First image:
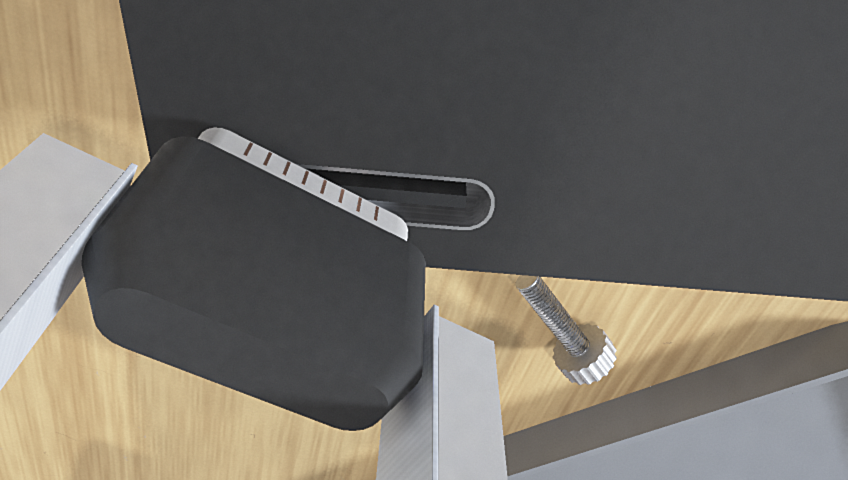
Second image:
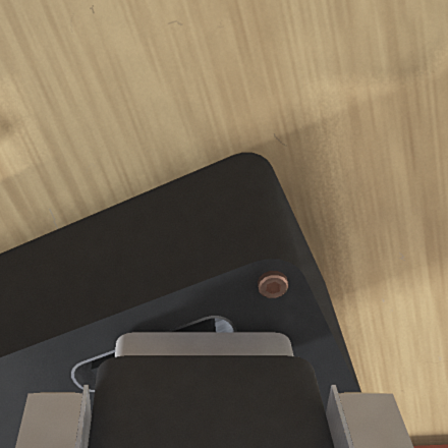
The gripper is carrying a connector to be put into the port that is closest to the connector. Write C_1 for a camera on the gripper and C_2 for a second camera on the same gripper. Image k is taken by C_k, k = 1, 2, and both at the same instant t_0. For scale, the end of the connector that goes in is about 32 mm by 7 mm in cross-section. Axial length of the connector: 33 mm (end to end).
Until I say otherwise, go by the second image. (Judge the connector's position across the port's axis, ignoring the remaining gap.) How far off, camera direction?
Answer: 4 mm too close to the camera.

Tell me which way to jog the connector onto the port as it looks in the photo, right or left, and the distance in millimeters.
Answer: Left, 10 millimeters

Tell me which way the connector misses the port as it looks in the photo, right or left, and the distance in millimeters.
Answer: Right, 10 millimeters

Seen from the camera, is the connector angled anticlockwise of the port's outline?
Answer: No

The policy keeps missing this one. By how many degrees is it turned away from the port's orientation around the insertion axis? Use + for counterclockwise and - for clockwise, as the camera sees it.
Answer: -26.1°

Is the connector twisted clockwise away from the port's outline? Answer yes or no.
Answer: Yes
